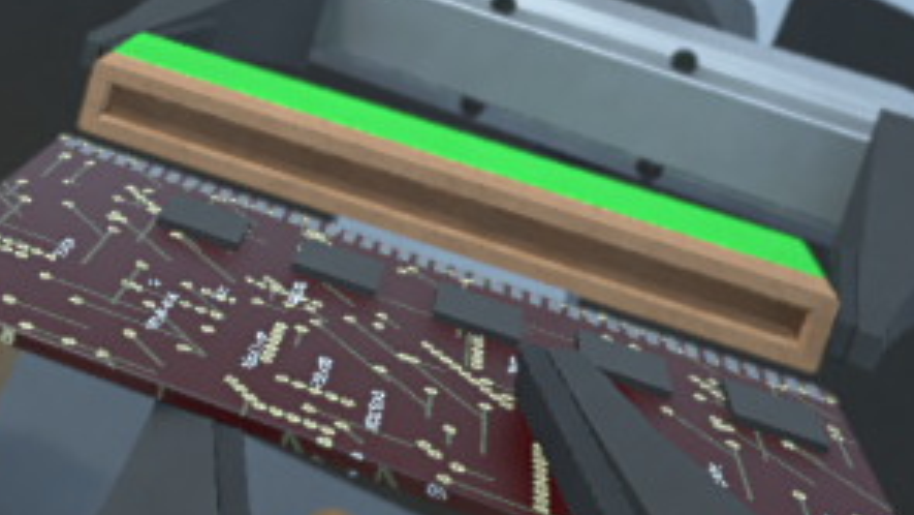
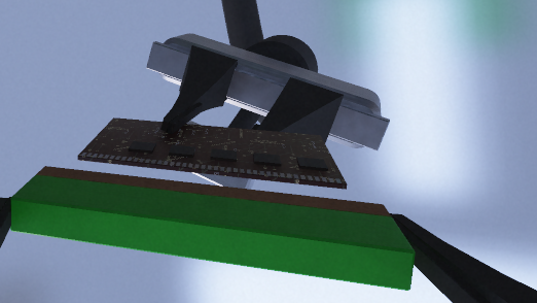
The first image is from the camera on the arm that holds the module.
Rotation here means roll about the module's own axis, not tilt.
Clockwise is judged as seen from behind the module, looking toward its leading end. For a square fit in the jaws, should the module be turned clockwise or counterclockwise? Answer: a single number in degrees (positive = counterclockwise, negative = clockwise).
14.0
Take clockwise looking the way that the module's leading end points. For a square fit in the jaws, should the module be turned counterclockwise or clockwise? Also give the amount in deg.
counterclockwise, 14.0°
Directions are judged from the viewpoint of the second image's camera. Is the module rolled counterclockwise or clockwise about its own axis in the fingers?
counterclockwise
